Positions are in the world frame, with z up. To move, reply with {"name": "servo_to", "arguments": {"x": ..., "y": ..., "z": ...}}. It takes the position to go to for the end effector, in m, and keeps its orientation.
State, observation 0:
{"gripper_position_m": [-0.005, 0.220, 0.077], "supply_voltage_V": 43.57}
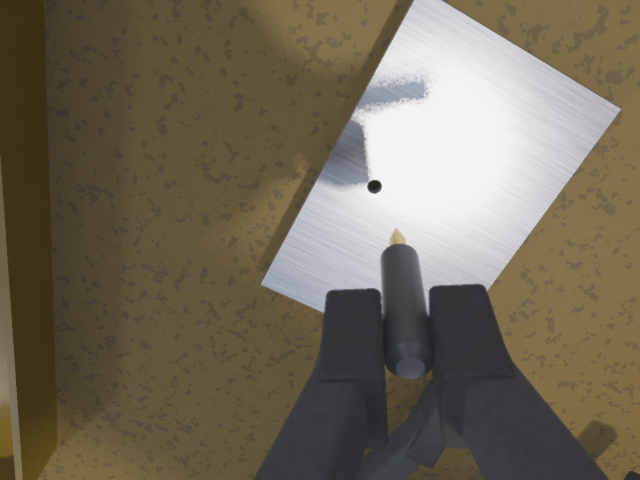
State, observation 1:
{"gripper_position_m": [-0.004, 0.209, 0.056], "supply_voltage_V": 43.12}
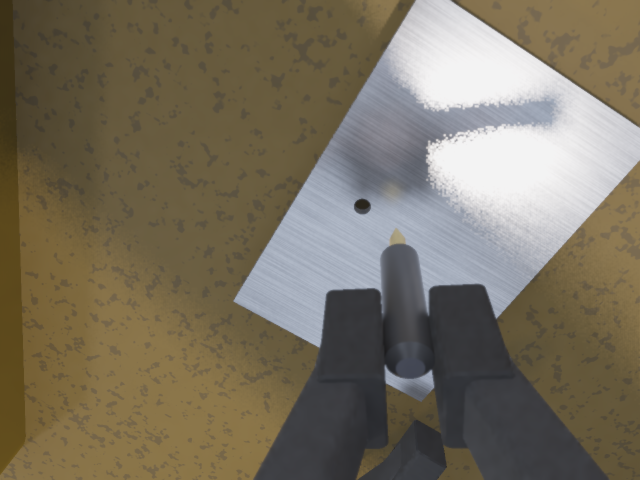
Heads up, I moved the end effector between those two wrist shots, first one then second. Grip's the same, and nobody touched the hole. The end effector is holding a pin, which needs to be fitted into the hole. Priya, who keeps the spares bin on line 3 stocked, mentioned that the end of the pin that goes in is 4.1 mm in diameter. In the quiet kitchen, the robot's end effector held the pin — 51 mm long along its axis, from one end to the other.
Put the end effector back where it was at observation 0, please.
{"name": "servo_to", "arguments": {"x": -0.005, "y": 0.220, "z": 0.077}}
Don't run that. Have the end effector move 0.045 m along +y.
{"name": "servo_to", "arguments": {"x": -0.004, "y": 0.254, "z": 0.056}}
